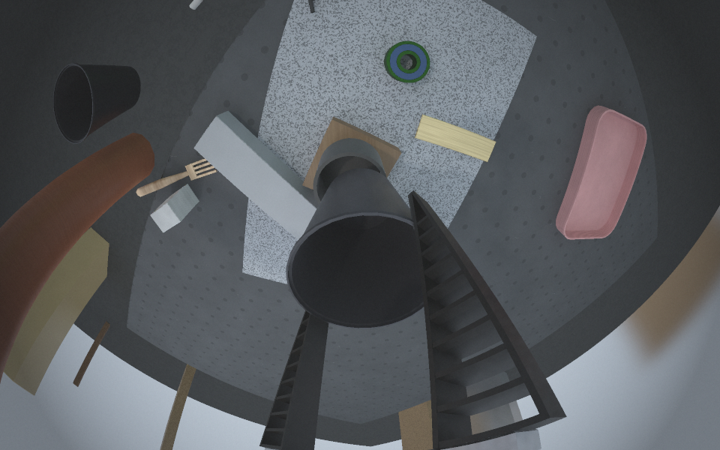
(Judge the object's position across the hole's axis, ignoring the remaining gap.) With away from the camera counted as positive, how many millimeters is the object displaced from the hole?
3 mm
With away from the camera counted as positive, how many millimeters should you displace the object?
-3 mm
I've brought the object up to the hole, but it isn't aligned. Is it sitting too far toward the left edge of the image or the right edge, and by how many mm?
The right edge, 8 mm
